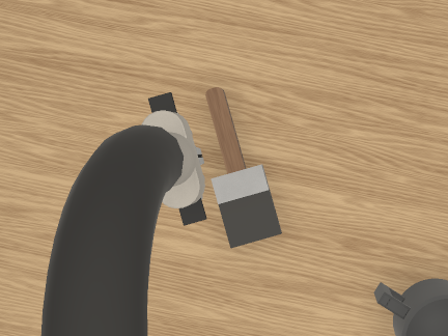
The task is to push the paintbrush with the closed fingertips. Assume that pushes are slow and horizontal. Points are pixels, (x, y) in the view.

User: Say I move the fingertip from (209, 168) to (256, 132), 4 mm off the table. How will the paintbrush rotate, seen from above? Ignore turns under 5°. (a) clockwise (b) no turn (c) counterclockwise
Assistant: a
